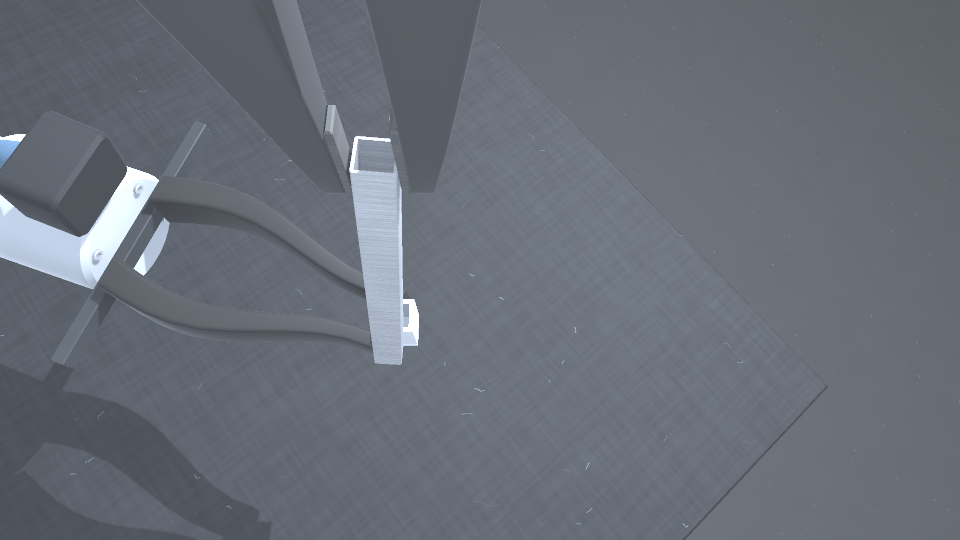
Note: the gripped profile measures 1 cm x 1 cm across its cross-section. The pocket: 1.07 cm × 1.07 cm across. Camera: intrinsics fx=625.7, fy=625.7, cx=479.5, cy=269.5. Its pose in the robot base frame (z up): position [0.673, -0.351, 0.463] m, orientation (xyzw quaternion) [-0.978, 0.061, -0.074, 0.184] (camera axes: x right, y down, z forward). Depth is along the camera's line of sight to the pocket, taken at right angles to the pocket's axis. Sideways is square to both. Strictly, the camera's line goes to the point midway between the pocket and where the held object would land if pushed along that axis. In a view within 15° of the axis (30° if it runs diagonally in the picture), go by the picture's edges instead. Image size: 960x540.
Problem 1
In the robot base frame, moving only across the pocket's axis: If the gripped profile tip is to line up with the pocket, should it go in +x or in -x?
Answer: +x
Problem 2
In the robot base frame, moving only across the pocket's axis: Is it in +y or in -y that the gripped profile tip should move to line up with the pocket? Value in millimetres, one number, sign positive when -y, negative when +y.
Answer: -22.2
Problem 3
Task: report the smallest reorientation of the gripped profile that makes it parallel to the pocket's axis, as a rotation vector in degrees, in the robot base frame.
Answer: [7, -7, 1]
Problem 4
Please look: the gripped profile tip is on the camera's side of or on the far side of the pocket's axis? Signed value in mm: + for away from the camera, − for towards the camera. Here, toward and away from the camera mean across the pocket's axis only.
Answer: -20.5
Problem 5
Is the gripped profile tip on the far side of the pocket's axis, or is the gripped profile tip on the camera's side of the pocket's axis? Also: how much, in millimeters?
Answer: camera's side, 20.5 mm
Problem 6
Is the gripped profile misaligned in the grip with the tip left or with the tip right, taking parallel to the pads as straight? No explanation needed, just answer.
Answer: left
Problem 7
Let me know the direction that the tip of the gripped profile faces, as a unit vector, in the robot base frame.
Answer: [0.00, -0.13, -0.99]
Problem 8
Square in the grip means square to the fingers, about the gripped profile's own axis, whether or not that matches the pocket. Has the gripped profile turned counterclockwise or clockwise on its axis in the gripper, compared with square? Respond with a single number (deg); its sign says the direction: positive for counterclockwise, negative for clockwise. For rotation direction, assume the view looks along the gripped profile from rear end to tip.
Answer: -1
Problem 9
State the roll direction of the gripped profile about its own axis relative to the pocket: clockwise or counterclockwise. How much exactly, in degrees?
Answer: clockwise, 2 degrees
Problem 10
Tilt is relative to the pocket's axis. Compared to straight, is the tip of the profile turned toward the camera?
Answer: Yes
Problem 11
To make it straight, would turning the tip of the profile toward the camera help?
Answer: No
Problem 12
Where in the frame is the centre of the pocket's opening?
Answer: (396, 315)
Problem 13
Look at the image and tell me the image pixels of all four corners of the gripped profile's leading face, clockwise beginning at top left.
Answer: (377, 338), (403, 339), (401, 364), (374, 363)
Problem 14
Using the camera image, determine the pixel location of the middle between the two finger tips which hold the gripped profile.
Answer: (379, 182)
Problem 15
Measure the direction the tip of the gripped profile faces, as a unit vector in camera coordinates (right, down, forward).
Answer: [-0.10, 0.48, 0.87]
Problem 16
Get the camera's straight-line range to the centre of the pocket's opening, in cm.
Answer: 26.8 cm
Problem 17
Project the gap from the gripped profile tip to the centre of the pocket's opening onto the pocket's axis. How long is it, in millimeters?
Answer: 26.5 mm
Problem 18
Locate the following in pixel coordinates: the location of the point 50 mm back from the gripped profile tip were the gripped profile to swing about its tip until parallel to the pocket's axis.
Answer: (366, 310)
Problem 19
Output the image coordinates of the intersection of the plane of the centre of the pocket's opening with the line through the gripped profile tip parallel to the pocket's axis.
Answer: (397, 367)
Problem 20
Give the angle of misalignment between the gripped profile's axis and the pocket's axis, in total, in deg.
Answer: 10 degrees
